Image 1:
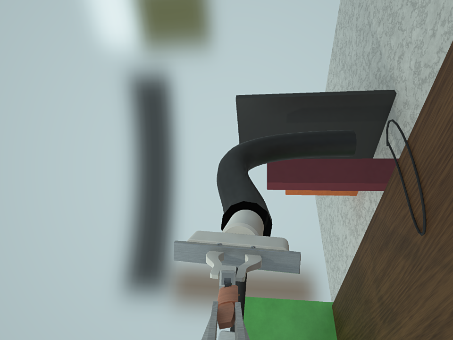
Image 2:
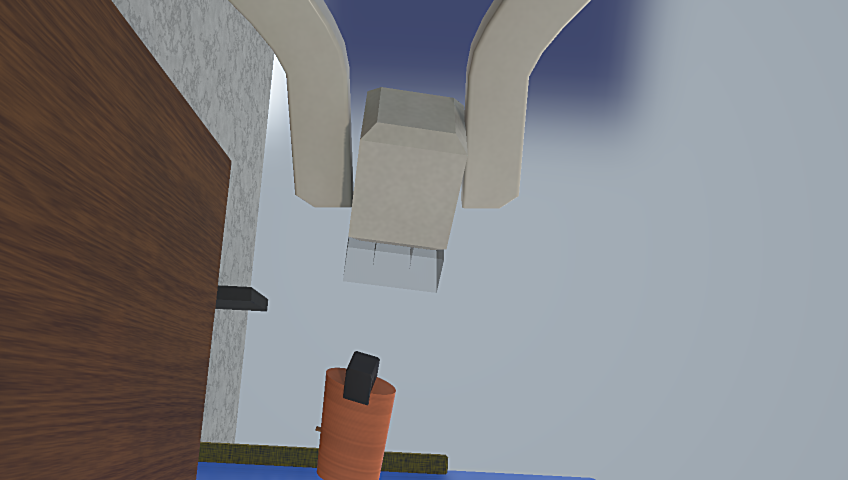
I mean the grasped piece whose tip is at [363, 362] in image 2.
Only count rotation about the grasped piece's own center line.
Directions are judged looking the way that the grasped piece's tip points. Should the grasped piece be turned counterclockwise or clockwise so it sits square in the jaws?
Clockwise
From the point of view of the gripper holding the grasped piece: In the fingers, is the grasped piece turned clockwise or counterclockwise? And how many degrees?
Counterclockwise, 13°
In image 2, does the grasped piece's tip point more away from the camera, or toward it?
Toward
